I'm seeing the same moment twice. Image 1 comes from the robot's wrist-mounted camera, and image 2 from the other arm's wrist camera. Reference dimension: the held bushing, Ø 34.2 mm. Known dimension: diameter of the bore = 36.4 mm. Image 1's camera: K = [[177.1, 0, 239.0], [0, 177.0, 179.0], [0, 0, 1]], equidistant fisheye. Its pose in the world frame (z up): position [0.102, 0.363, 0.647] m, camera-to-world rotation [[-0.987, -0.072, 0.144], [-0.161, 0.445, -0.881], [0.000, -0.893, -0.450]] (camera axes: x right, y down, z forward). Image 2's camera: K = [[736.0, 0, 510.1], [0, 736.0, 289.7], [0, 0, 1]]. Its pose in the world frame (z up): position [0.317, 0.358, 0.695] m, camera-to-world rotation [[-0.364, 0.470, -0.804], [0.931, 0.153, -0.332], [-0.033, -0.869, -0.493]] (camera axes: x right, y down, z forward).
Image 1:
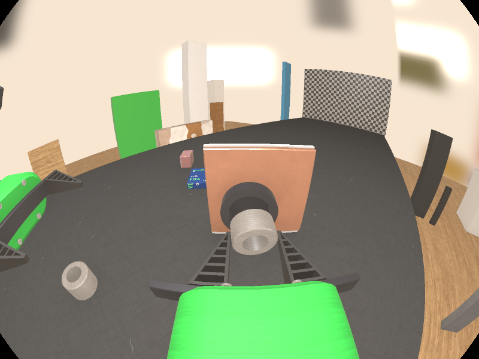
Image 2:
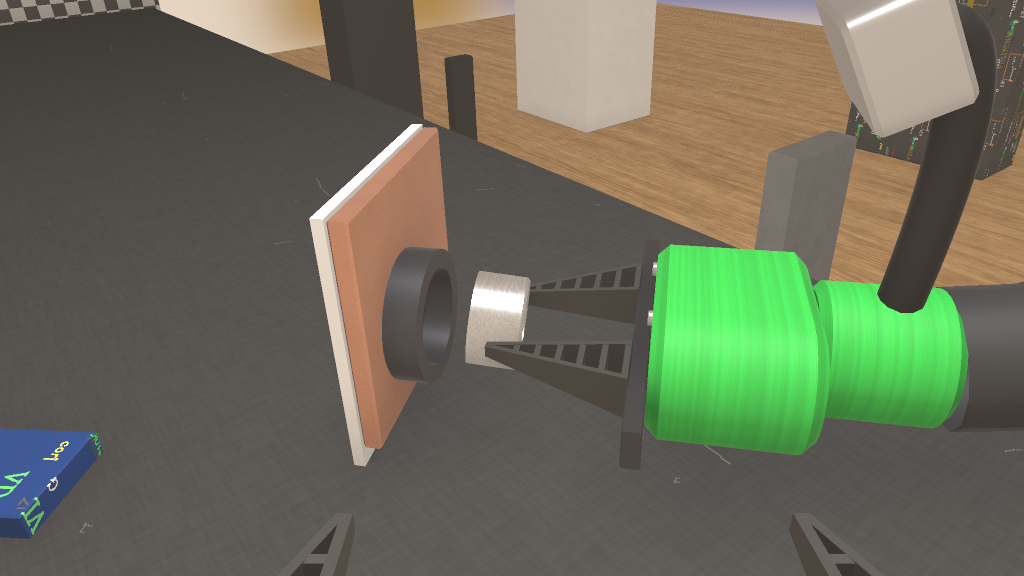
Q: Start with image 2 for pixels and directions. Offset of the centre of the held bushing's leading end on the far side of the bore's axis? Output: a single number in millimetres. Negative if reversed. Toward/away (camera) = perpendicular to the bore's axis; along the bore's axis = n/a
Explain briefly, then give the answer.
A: Image 2: leading end at (473, 316), bore at (438, 315)
Image 1: leading end at (251, 224), bore at (249, 214)
Let g be the gap along the axis, d the offset away from image 2's camera, and s the offset downward in image 2
s ≈ -0.8 mm
In image 2 it looks 12.7 mm out along the axis: 0.96 g + 0.29 d = 12.7
In image 1 it looks 1.2 mm across the axis (right is positive): 0.79 d - 0.61 s = 1.2
Solving: g = 13.0 mm, d = 0.9 mm
Answer: 0.9
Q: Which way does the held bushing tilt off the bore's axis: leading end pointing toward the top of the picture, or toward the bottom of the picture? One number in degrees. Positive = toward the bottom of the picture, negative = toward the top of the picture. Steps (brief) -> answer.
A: Leading end at (473, 316)
10 mm back along its center line: (500, 320)
If it were straight, that would be at (500, 319)
The difference has a component of 1.6 px toward the bottom of the picture
At about 2.74 px/mm, that's 1.6 / 2.74 = 0.6 mm
Its rear end leans asin(0.6 / 10) = 3° that way, so its leading end points toward the top of the picture
Answer: -3
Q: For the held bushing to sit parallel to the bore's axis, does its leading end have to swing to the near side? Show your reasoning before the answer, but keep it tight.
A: Leading end at (473, 316)
10 mm back along its center line: (500, 320)
If it were straight, that would be at (500, 319)
The difference has a component of 0.9 px to the far side
At about 0.57 px/mm, that's 0.9 / 0.57 = 1.6 mm
Its rear end leans asin(1.6 / 10) = 9° that way, so its leading end points to the near side
Answer: no
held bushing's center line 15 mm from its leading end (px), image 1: (254, 239)
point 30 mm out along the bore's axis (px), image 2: (518, 322)
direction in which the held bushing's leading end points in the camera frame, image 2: [-0.99, -0.14, 0.05]
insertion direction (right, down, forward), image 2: [-0.98, -0.08, 0.20]
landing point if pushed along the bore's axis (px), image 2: (439, 313)
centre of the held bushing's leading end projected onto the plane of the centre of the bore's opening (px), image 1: (250, 214)
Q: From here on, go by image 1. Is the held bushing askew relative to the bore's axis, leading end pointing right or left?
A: left
